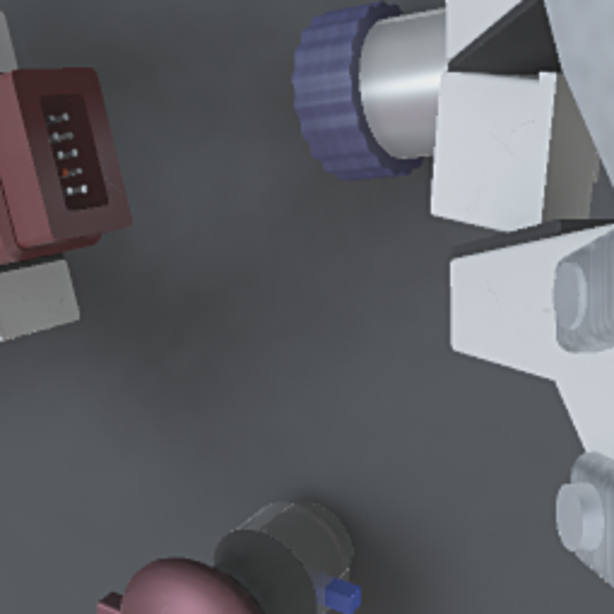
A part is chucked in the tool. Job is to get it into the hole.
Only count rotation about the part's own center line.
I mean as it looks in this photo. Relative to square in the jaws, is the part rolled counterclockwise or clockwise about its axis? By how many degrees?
8° counterclockwise
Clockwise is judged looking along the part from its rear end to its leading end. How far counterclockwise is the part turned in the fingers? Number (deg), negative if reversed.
8
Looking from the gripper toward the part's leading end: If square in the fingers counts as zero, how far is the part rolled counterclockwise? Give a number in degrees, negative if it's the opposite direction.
8
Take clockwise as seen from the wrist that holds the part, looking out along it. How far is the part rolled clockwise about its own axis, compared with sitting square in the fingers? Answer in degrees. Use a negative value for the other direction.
-8
